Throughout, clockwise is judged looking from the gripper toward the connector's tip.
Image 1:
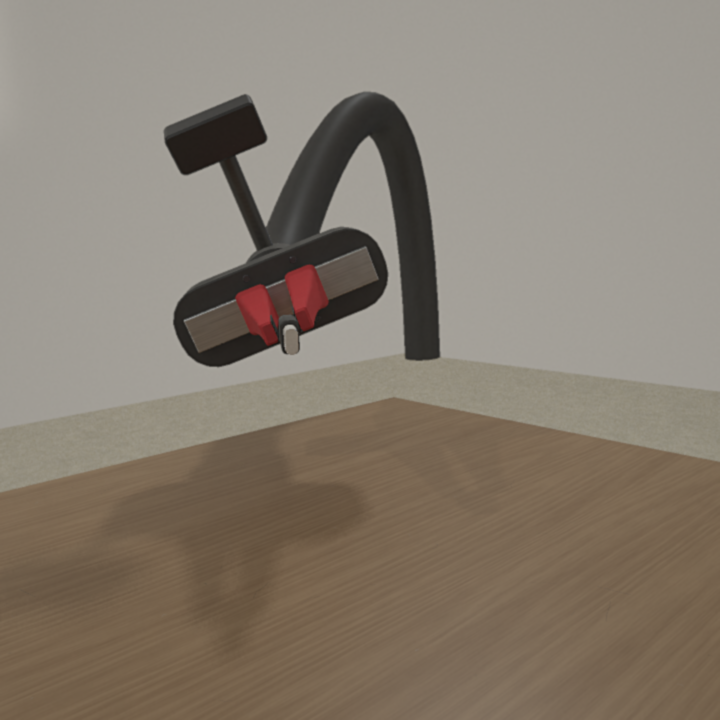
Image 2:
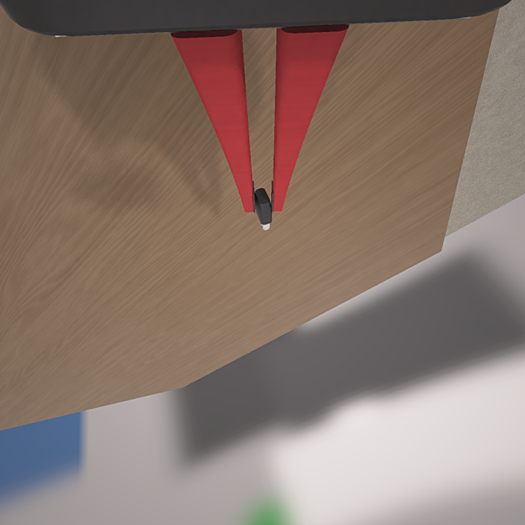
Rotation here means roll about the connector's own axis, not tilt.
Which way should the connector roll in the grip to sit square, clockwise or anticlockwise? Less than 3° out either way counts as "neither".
Clockwise
